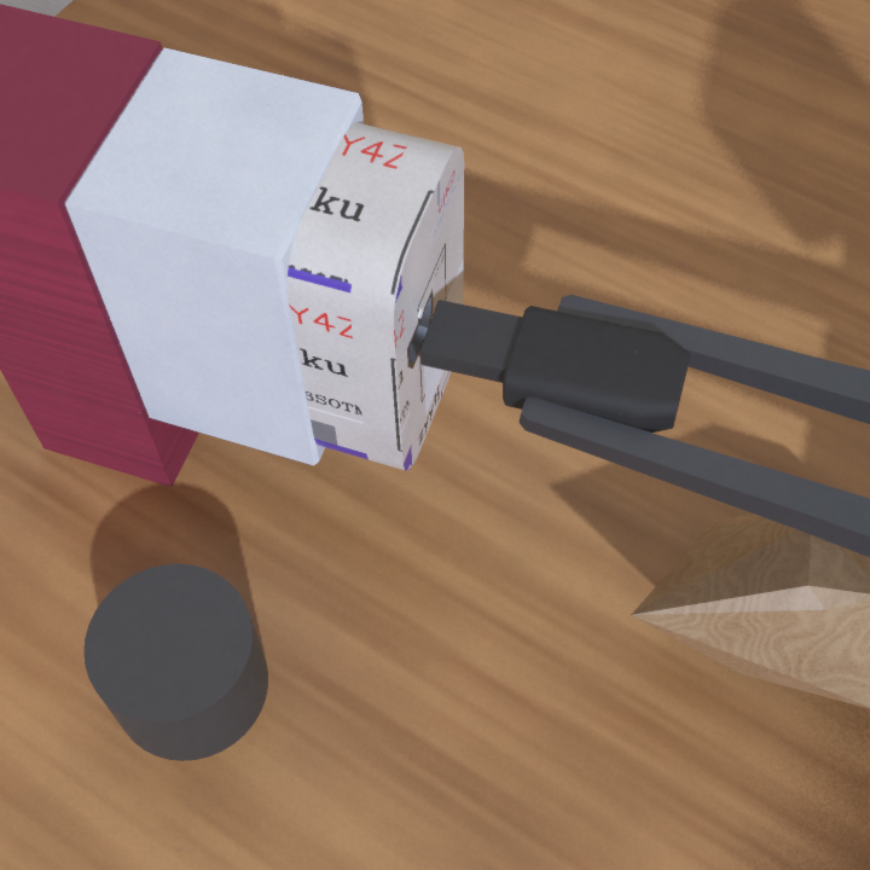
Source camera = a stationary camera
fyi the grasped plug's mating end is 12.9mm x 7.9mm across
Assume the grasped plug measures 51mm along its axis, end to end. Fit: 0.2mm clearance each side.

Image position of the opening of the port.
(420, 333)
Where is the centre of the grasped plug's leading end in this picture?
(429, 336)
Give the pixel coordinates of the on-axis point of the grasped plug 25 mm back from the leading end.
(551, 362)
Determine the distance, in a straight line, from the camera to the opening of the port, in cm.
25.2 cm
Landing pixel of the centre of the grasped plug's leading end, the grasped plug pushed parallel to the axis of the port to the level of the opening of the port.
(420, 334)
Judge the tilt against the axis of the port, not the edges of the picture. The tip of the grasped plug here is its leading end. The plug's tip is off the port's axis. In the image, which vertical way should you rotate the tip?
Up
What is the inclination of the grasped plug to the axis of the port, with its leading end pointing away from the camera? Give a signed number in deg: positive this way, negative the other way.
1
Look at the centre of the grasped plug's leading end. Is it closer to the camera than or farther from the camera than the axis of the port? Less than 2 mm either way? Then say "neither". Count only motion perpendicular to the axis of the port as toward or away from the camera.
neither
